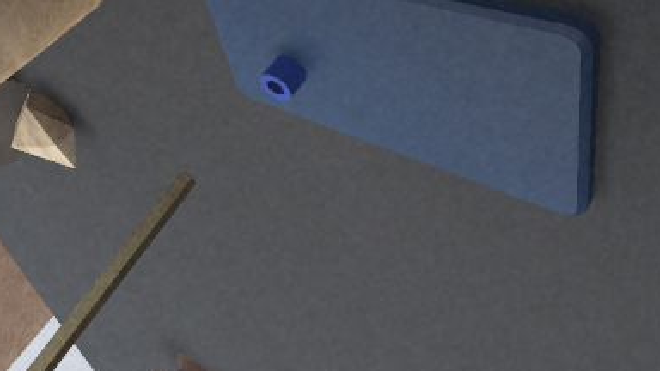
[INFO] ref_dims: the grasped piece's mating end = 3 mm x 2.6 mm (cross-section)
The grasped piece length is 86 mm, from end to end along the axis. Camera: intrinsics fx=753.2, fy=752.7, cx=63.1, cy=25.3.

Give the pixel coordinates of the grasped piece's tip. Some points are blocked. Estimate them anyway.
x=188, y=177

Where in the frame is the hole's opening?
x=275, y=87

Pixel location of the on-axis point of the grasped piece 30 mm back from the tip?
x=63, y=339

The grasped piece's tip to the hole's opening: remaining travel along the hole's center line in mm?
19.9 mm

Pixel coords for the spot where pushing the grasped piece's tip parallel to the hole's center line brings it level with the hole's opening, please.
x=262, y=89

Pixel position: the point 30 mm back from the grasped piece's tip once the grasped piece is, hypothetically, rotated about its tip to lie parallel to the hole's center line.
x=58, y=333

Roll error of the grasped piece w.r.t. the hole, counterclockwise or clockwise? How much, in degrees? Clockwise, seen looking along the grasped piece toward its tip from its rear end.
Hard to tell from this view: somewhere between 23° clockwise and 17° counterclockwise. I'd look again from closer, or from another side.

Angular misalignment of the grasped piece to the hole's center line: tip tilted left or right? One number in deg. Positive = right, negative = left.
-2

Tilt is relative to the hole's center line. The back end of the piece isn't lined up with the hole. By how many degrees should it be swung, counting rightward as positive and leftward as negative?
-2°

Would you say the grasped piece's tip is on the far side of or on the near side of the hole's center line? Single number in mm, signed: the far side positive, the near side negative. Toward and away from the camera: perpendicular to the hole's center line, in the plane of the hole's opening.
+3.1

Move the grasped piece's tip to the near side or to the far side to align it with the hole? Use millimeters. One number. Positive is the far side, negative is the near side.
-3.1

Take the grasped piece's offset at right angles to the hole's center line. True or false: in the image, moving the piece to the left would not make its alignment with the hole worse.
False

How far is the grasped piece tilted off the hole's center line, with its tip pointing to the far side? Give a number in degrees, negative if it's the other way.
-3

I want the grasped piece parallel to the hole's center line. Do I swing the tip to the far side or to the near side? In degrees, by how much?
Far side, 3°

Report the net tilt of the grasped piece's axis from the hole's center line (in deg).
4°

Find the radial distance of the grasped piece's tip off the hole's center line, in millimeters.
3.4 mm
